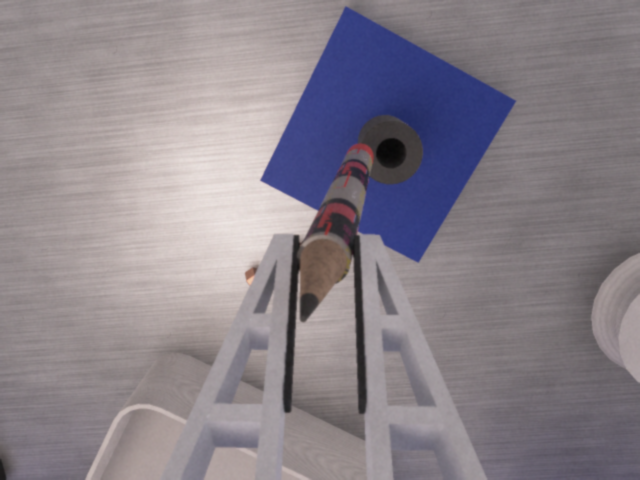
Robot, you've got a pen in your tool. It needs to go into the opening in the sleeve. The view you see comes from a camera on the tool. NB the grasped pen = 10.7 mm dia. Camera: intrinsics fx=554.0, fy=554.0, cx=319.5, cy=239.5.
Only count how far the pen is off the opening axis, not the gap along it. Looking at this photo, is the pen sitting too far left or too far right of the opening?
It's sitting too far left.
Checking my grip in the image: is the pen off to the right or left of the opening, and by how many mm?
Left, 13.3 mm
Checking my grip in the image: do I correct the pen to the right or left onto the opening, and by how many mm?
Right, 13.3 mm
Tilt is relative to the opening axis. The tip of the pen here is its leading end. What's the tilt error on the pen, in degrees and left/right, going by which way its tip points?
5° right
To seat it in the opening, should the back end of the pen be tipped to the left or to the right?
right
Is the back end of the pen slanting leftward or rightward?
It slants leftward.
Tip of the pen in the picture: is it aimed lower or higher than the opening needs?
higher
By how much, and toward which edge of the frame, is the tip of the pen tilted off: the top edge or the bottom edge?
3° toward the top edge
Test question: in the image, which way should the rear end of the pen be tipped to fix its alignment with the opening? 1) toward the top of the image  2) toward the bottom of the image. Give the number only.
1
